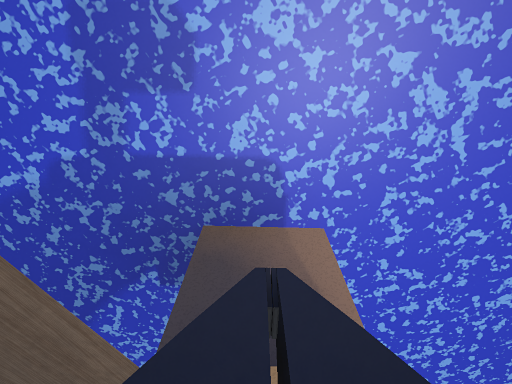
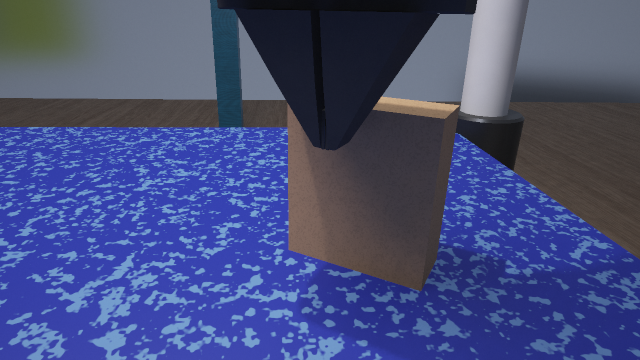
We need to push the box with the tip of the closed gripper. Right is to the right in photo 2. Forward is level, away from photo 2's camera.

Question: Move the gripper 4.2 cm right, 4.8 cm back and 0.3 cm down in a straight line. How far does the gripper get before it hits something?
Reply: All the way
